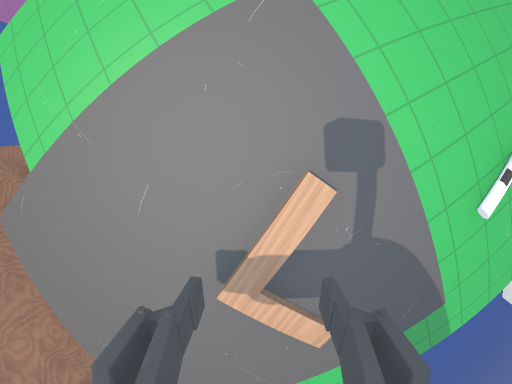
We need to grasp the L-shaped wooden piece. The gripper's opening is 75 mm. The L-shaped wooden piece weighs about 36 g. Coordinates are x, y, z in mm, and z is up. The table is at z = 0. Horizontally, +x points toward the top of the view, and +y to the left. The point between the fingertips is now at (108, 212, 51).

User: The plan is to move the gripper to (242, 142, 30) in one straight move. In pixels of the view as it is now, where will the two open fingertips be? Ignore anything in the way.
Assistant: (315, 78) and (416, 91)

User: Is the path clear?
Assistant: Yes
